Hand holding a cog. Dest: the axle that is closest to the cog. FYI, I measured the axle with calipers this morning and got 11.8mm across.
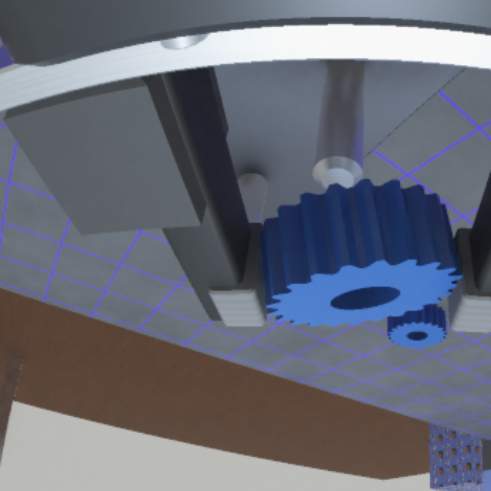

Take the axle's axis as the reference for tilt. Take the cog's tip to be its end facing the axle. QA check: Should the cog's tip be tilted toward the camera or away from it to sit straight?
The tip should be tilted 13° away from the camera.
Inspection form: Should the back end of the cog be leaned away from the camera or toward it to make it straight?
The back end should be leaned 13° toward the camera.
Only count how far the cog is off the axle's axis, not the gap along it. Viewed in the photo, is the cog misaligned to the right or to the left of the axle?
Right
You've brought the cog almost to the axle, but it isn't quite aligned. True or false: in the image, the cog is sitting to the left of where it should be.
False
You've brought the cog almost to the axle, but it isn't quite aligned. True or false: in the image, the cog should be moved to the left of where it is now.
True
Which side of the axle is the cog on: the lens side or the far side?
the lens side
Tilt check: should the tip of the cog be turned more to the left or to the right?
right
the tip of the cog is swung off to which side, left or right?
left
